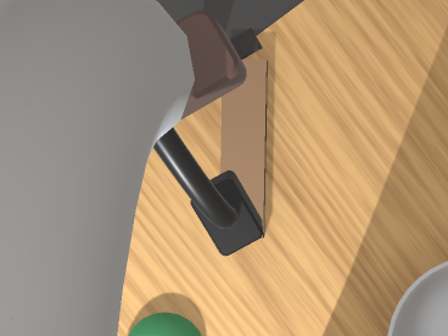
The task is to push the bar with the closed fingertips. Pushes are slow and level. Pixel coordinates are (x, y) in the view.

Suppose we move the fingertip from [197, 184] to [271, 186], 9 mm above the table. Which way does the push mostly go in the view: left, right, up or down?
right

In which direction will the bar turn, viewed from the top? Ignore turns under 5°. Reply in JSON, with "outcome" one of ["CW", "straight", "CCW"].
{"outcome": "CCW"}
